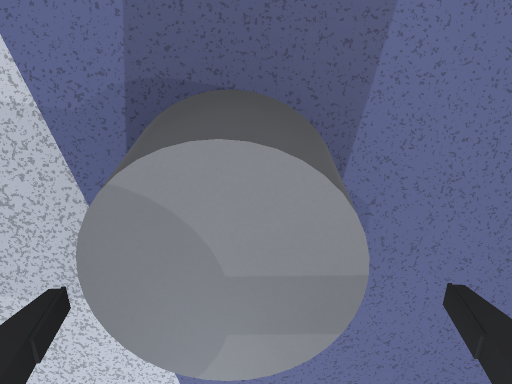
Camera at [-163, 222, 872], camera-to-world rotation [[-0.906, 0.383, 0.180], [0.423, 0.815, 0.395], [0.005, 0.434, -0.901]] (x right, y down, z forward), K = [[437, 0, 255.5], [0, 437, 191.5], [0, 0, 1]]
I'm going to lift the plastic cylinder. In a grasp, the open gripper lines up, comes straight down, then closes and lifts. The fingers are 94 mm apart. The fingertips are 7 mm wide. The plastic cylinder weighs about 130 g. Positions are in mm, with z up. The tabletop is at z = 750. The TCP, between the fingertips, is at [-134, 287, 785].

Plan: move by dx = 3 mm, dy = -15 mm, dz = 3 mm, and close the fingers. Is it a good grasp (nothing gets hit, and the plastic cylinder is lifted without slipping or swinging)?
Yes.

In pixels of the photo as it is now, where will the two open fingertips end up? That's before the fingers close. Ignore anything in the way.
[16, 263] and [421, 260]

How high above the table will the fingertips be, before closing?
37 mm

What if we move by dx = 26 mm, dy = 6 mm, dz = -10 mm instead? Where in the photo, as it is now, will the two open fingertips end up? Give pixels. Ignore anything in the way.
[18, 320] and [346, 317]

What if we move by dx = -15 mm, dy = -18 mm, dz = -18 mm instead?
[100, 185] and [456, 182]

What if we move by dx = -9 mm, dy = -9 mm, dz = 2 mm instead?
[74, 260] and [474, 256]

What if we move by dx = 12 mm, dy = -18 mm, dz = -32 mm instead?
[42, 201] and [351, 198]
